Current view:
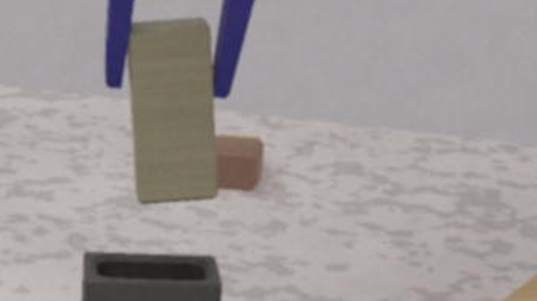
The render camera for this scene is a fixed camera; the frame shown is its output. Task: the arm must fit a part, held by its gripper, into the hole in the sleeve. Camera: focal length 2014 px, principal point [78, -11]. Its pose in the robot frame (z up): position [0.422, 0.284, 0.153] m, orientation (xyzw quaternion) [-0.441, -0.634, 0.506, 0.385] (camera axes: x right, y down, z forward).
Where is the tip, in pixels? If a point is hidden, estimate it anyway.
[176, 197]
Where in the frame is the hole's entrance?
[151, 267]
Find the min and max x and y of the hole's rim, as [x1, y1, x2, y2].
[96, 255, 208, 279]
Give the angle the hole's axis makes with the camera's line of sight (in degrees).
71.2
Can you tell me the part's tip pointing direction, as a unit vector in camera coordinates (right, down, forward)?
[0.06, 0.97, 0.23]
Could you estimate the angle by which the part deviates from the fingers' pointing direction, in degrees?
14.1
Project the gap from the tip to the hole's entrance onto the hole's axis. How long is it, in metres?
0.013 m
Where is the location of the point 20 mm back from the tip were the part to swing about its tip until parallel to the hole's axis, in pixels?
[182, 87]
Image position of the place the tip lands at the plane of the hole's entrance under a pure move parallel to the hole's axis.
[172, 267]
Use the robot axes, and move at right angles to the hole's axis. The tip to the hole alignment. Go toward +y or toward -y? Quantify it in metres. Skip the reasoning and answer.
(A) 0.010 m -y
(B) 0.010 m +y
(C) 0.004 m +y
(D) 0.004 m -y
D
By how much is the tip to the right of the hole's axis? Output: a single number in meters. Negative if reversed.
0.004
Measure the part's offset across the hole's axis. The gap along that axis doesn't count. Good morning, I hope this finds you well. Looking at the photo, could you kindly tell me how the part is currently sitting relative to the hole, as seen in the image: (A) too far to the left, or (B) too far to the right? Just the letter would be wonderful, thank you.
B
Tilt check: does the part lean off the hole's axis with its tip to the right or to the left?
right
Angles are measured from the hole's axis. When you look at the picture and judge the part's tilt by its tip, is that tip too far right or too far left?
The tip is too far right.
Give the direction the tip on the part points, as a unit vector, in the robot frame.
[-0.07, 0.08, -0.99]
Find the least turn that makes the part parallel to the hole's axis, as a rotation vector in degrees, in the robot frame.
[-5, -4, 0]
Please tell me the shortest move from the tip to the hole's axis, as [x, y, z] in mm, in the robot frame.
[1.4, -3.5, 0.0]
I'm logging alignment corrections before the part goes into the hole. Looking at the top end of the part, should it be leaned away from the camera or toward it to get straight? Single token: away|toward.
away
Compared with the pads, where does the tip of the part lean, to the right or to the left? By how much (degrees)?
9.9 degrees right
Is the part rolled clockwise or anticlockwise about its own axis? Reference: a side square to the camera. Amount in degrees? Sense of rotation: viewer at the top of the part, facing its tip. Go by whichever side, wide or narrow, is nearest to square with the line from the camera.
5.3 degrees anticlockwise
